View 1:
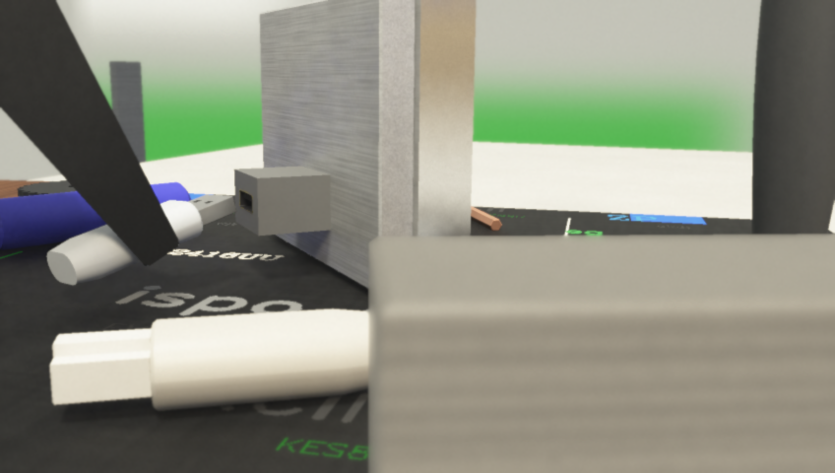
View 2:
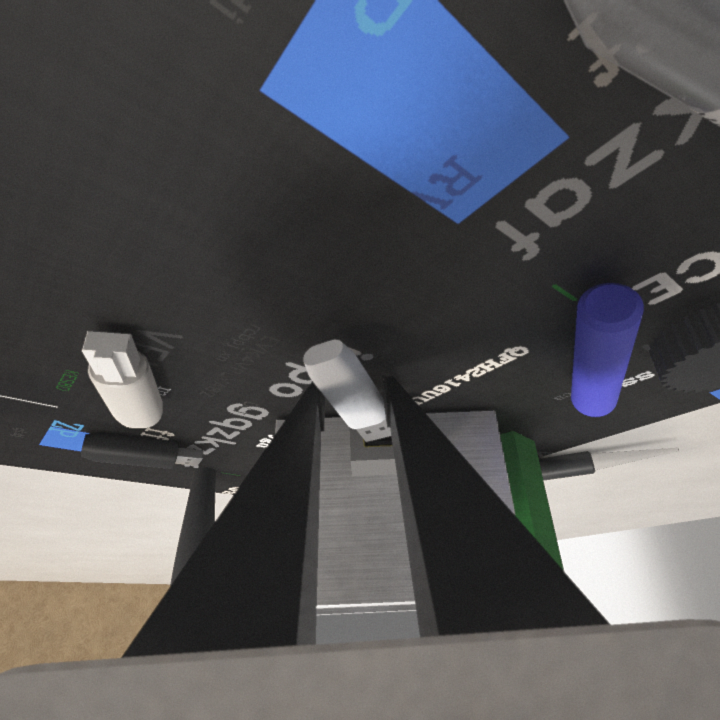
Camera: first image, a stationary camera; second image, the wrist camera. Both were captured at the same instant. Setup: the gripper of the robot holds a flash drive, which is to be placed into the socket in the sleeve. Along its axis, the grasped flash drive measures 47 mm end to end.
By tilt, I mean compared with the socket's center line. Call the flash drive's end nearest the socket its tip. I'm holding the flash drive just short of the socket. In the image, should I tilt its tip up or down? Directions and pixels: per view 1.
Down
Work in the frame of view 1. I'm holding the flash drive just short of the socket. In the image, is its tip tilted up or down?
Up
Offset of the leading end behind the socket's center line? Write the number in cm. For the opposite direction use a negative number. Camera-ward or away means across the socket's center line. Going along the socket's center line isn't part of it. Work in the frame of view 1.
0.00
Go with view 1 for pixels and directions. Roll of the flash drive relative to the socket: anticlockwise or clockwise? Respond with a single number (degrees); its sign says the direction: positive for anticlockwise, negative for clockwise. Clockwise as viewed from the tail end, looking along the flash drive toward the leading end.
+1
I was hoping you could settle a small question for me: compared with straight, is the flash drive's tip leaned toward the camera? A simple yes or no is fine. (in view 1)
No
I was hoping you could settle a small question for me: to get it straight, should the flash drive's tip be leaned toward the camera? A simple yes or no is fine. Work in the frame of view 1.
Yes
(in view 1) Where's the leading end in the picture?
(221, 202)
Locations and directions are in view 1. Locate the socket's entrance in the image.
(245, 201)
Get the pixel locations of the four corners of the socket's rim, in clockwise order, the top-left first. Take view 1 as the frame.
(239, 189), (251, 195), (252, 213), (240, 206)
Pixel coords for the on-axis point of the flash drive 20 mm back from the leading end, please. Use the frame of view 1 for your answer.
(159, 228)
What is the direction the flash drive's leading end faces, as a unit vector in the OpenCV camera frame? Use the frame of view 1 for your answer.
[0.63, -0.35, 0.69]
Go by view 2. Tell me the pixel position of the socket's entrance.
(380, 439)
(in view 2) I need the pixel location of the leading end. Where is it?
(380, 433)
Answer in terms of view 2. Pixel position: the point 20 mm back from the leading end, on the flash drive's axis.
(358, 402)
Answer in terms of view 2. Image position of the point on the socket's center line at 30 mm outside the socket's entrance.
(382, 407)
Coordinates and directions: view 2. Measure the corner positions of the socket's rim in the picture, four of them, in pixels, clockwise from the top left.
(363, 434), (396, 432), (397, 445), (364, 446)
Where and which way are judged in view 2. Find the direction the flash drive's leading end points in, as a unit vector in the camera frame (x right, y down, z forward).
[0.40, 0.62, 0.68]
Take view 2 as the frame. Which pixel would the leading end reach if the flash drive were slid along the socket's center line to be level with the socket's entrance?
(380, 439)
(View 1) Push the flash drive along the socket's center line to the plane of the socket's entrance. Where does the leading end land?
(245, 201)
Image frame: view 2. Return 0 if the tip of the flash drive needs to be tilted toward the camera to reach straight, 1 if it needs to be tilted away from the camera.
1
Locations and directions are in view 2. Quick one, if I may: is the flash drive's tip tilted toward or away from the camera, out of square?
Toward
